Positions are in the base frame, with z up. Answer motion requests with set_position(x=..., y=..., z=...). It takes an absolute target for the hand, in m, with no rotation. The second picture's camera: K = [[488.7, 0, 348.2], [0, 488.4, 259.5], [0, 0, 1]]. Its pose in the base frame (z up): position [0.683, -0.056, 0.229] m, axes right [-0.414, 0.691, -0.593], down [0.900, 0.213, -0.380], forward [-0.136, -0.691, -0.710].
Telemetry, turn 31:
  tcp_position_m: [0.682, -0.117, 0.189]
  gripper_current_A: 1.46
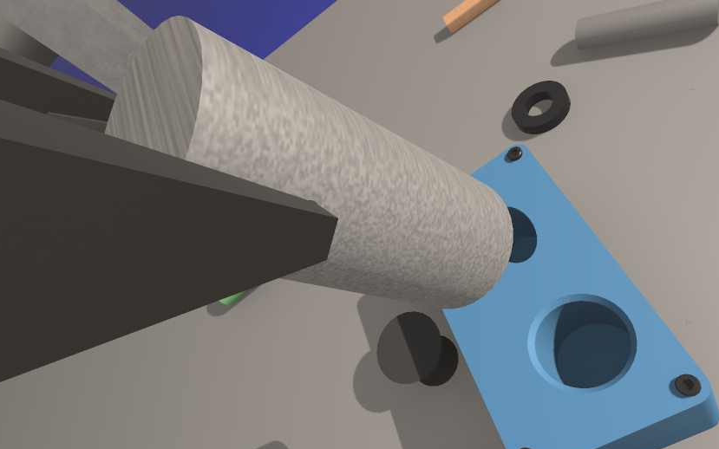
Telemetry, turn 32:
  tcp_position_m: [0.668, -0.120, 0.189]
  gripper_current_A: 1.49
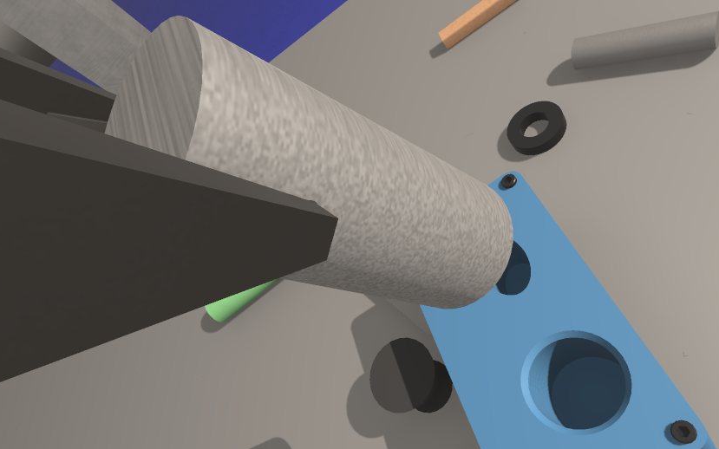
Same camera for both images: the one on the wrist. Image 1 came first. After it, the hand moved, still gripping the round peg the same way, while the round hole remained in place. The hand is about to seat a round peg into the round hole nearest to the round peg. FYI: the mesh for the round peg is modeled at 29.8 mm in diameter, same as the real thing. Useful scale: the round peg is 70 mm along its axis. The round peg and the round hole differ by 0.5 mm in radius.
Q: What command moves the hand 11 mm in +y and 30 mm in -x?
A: set_position(x=0.638, y=-0.109, z=0.189)
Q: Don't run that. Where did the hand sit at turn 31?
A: [0.682, -0.117, 0.189]
